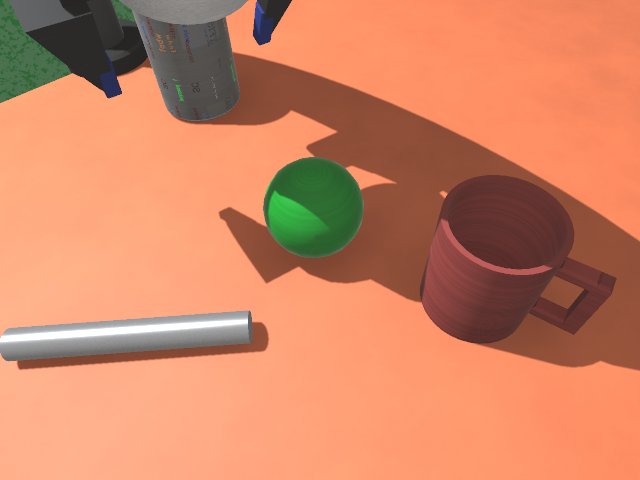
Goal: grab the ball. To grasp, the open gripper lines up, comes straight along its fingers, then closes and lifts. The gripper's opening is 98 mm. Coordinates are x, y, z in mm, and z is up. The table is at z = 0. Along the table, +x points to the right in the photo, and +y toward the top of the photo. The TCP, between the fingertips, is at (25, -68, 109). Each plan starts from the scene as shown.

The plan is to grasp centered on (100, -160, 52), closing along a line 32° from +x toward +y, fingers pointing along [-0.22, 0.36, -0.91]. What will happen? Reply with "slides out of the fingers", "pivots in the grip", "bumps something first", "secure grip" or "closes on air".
slides out of the fingers

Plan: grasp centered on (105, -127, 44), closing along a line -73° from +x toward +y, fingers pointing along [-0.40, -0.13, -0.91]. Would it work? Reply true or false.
true

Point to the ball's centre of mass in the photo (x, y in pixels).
(313, 207)

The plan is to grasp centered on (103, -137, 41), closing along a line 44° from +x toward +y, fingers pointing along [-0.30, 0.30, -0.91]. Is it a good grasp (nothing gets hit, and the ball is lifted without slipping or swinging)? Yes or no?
Yes

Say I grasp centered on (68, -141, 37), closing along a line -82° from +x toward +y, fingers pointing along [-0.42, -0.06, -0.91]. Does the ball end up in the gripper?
No

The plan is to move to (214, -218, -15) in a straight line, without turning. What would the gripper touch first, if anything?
The mug
